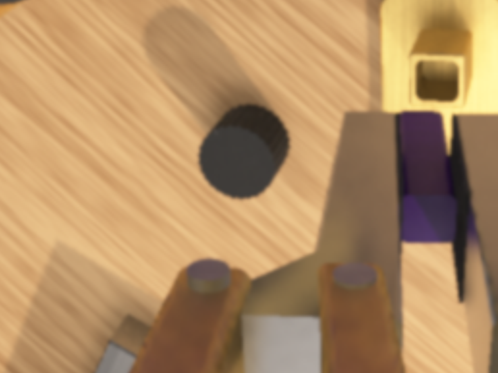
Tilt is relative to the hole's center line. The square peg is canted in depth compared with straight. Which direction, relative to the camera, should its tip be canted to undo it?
Toward the camera
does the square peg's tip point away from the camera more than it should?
yes
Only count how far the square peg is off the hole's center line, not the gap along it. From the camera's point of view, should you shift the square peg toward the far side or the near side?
The far side
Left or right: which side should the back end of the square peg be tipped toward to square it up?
Left
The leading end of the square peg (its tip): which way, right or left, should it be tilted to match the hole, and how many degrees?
Right, 9°
